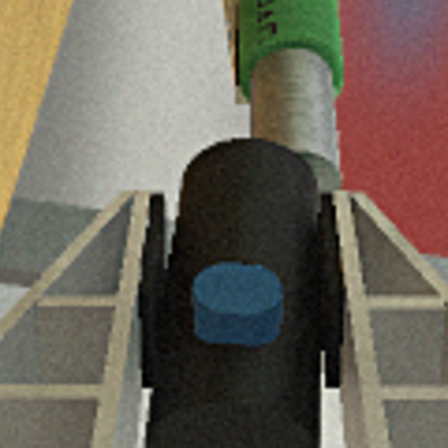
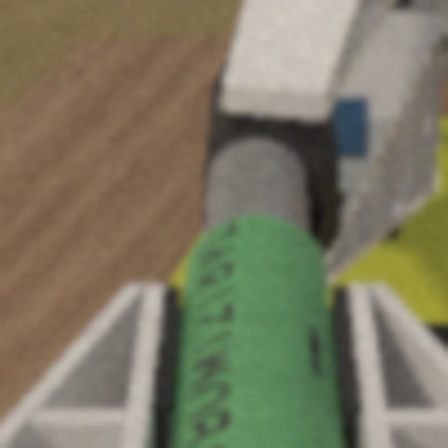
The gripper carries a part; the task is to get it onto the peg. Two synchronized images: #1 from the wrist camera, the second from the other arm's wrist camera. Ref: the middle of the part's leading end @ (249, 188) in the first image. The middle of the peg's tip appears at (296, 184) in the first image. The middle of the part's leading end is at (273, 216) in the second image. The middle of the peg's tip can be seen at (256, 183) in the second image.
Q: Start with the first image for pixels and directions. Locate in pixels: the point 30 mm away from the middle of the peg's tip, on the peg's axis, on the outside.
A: (305, 390)
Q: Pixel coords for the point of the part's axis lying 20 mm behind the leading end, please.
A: (240, 320)
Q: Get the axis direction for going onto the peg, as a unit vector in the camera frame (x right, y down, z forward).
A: [0.00, -0.61, 0.79]
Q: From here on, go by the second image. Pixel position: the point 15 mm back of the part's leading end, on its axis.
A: (272, 164)
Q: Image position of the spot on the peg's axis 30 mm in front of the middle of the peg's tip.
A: (256, 77)
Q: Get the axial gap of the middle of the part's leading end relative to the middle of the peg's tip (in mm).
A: 3
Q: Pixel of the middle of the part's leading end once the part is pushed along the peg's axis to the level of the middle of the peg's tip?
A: (273, 227)
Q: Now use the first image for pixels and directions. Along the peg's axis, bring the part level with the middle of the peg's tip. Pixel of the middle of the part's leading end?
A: (249, 172)
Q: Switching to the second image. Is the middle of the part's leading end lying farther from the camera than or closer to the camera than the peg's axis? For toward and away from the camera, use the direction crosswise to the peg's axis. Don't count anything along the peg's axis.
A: Farther
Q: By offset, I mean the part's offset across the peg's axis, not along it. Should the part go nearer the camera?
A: Yes
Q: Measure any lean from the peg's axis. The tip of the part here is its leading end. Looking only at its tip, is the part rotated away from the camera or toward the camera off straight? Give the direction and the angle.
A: Toward the camera, 3°
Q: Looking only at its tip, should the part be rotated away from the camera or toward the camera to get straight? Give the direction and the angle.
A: Away from the camera, 3°
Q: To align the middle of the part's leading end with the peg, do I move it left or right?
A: Left
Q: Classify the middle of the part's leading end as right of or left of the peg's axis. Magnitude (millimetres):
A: 2 mm right
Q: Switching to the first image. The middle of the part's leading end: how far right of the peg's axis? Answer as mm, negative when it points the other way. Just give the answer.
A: -6
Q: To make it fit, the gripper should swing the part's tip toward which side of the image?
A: Left
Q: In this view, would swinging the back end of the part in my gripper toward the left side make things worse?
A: Yes
